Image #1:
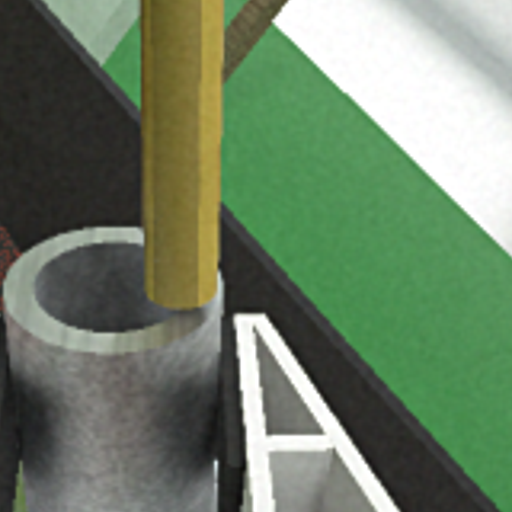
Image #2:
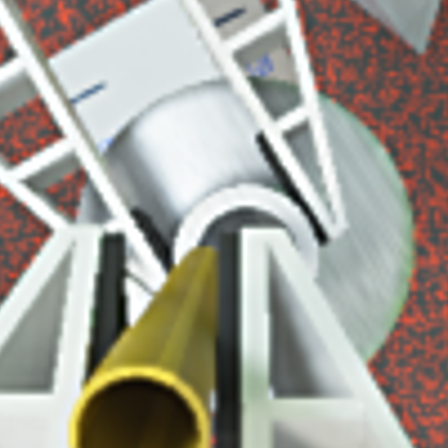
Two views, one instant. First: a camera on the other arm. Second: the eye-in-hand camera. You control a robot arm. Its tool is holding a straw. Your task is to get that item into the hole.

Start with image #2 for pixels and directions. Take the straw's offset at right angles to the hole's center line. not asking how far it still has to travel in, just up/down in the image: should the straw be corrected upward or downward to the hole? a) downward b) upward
b
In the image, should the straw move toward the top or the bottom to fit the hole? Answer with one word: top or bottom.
top
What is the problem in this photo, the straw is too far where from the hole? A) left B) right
A
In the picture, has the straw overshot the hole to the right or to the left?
It has overshot to the left.
